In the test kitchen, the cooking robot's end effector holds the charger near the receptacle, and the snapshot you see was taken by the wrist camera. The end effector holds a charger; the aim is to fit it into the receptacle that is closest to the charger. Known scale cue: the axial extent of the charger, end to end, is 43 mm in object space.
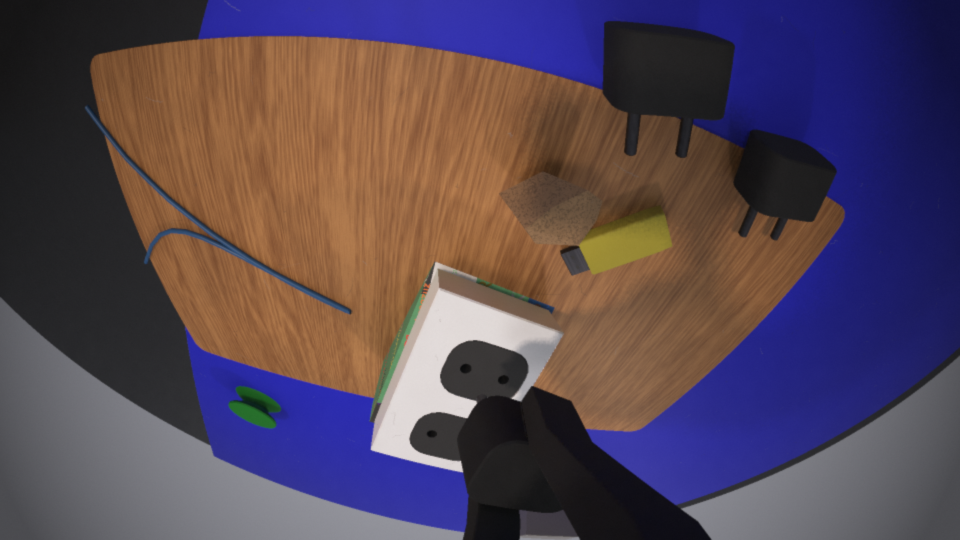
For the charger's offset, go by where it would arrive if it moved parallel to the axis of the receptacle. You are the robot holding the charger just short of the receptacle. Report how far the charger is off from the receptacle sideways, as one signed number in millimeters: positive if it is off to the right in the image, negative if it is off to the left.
+4 mm

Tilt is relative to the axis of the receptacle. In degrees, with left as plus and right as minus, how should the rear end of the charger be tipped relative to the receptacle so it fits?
+3.6°

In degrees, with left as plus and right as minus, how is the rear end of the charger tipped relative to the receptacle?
-3.6°

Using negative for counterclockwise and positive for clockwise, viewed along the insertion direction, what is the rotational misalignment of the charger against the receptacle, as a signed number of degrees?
+2.4°

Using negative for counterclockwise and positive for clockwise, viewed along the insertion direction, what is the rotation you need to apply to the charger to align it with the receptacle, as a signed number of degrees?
-2.4°

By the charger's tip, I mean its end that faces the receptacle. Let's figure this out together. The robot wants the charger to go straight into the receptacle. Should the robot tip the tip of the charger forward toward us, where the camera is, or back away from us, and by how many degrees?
Forward toward us, 5.0 degrees.

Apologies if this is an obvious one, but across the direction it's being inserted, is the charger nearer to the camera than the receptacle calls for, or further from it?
nearer

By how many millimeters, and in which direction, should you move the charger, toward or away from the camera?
5 mm away from the camera

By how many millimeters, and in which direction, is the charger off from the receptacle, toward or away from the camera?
5 mm toward the camera
